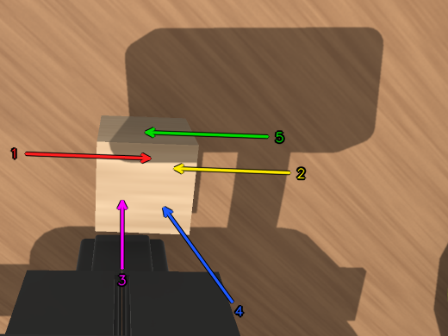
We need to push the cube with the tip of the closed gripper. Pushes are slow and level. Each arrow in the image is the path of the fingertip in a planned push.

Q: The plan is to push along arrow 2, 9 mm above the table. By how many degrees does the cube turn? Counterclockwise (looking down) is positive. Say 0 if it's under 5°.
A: 0
